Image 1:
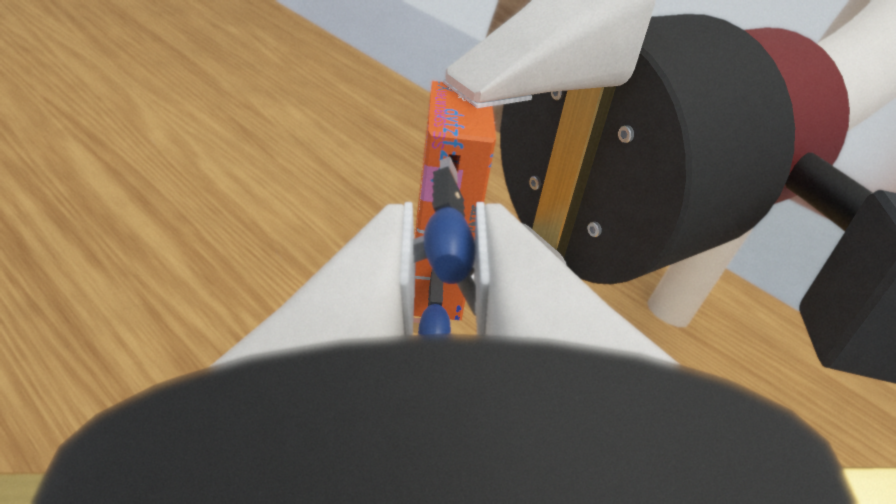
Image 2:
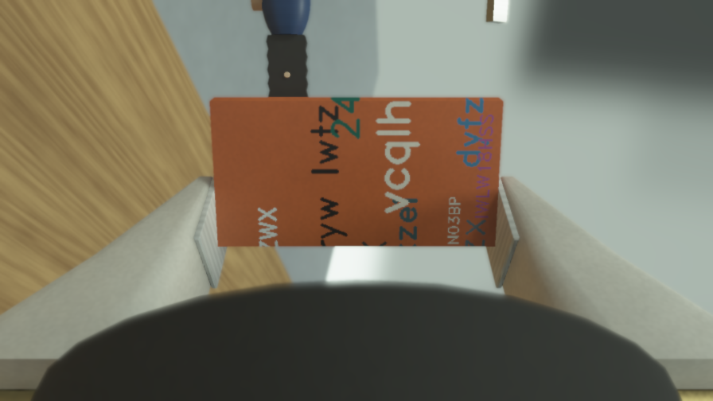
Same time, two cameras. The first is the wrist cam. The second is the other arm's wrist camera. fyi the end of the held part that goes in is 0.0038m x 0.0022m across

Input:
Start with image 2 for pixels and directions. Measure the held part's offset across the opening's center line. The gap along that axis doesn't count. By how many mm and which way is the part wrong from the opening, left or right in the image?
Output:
7.1 mm right
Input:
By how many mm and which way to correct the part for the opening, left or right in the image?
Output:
7.1 mm left
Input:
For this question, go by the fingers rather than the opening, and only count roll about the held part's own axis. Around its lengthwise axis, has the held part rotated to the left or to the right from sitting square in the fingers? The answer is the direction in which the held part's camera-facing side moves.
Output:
Right
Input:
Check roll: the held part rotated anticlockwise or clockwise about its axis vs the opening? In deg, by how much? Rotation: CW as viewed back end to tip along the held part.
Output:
30 degrees anticlockwise
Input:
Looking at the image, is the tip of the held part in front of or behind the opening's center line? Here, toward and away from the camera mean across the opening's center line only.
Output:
Behind
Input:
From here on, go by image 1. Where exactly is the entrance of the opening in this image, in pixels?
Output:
[453, 163]
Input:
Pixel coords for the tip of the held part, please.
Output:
[448, 165]
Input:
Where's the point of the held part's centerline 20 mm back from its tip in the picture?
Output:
[449, 220]
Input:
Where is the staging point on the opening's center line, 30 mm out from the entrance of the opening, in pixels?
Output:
[453, 239]
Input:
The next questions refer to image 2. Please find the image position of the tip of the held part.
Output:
[496, 22]
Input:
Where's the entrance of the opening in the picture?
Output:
[457, 97]
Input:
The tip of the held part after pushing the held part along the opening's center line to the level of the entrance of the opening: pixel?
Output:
[491, 97]
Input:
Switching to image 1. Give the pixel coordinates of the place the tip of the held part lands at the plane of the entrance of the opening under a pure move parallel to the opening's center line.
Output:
[448, 131]
